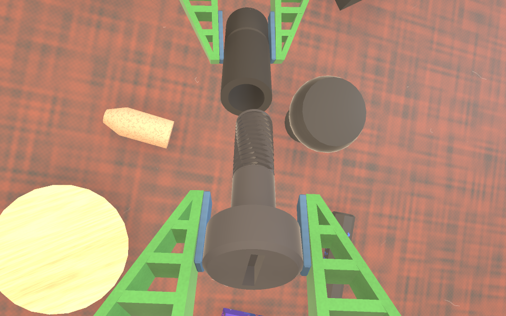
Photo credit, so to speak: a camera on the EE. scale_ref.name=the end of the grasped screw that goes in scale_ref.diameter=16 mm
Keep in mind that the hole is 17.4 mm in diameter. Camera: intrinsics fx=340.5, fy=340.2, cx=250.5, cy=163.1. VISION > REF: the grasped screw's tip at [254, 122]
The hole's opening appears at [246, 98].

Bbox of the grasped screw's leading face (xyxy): [237, 109, 270, 134]
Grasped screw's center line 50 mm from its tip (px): [253, 220]
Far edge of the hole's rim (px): [246, 111]
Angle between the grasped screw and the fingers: 5°
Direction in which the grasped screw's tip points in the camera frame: [0.01, -0.74, 0.68]
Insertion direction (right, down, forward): [0.00, -0.80, 0.61]
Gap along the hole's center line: 20.2 mm
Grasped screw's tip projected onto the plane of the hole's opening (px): [253, 91]
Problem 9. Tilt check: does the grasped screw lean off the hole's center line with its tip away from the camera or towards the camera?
Away
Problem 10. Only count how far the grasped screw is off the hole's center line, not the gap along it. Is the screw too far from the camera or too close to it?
Too close to the camera, by 4.4 mm.
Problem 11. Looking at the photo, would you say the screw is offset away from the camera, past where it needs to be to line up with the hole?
No
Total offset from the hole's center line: 5.6 mm
